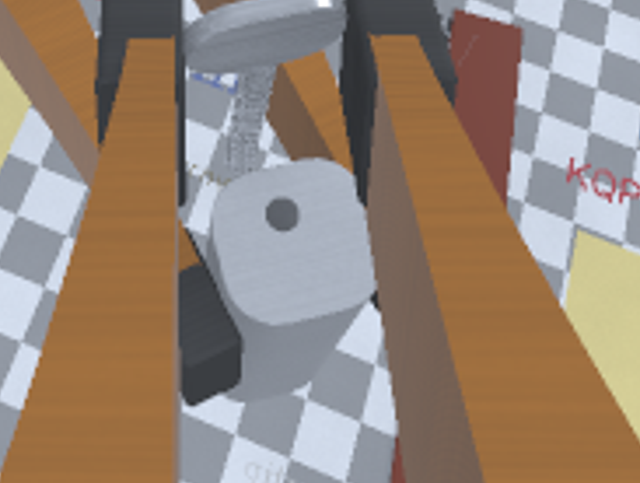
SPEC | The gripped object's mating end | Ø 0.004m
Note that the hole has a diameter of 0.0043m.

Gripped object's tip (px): (239, 159)
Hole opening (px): (282, 214)
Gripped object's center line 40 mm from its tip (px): (267, 23)
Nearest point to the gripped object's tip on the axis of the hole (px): (282, 213)
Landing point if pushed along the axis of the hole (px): (239, 160)
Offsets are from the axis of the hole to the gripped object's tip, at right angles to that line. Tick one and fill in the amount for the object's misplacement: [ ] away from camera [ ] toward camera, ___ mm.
Away from camera, 5.2 mm
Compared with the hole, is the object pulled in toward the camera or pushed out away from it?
Pushed out
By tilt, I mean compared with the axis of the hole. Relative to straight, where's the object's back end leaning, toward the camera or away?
It's leaning away from the camera.
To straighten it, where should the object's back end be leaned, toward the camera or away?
It should be leaned toward the camera.
